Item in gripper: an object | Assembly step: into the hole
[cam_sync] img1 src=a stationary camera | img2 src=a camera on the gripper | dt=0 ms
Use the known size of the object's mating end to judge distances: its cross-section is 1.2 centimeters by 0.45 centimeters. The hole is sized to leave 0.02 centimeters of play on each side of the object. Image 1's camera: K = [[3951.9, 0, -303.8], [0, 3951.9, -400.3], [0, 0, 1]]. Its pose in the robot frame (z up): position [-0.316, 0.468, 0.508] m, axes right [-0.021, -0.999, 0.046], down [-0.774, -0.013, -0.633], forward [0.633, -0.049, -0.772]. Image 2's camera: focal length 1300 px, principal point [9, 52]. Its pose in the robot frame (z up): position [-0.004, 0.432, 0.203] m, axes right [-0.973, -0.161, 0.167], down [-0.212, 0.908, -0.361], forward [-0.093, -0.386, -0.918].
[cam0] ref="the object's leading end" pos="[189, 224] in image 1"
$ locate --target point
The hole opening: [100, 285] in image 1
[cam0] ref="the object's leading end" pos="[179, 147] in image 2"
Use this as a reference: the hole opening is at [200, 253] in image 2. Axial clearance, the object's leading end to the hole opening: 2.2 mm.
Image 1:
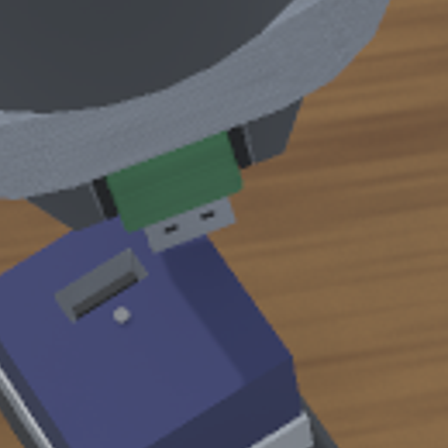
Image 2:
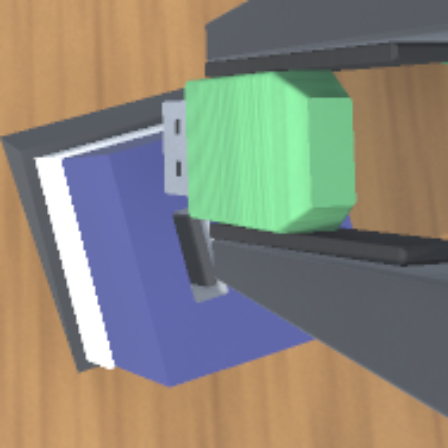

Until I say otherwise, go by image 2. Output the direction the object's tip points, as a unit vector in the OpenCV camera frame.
[-0.23, 0.06, 0.97]
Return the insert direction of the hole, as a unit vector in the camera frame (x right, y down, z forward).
[-0.24, 0.11, 0.96]
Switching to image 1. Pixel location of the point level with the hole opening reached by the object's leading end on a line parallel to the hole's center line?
[190, 230]
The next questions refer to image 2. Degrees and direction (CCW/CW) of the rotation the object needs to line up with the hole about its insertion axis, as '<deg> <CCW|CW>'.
13.0 CCW
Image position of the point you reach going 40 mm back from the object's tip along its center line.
[318, 151]
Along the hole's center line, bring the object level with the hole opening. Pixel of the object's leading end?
[173, 147]
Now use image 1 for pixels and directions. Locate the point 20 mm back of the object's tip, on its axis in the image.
[168, 165]
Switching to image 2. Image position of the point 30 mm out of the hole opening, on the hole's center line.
[304, 264]
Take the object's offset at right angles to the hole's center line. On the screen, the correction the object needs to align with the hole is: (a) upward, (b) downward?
(b) downward
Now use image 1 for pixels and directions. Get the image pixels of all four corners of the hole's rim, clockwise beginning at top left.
[52, 295], [129, 247], [149, 275], [71, 323]
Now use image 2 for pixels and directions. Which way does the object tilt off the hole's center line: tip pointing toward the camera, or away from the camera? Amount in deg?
away, 0.9 degrees
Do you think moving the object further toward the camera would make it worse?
Yes
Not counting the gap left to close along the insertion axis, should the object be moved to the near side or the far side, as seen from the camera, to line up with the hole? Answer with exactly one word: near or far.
far
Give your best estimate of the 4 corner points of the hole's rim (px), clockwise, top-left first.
[171, 212], [204, 202], [228, 293], [195, 303]
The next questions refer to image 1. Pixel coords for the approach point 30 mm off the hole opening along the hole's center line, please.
[76, 198]
